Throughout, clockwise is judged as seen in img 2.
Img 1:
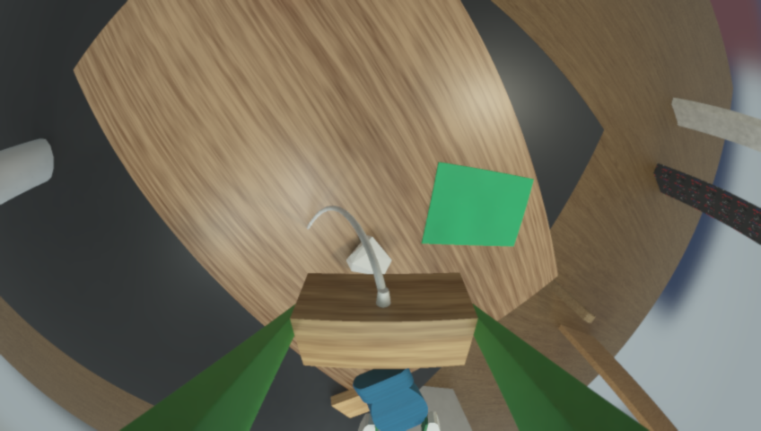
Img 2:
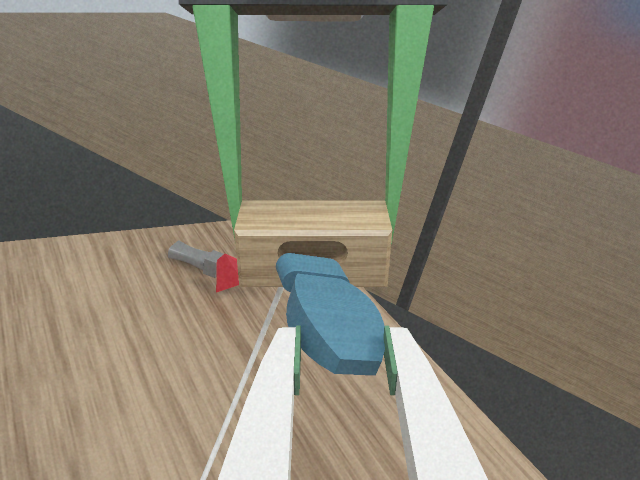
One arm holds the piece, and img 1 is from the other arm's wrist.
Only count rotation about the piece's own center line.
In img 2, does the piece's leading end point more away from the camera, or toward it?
Away
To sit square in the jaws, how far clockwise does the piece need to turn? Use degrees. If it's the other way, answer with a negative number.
-18
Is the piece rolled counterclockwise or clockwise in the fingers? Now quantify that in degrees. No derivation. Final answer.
Clockwise, 18 deg
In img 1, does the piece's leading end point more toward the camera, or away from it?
Toward
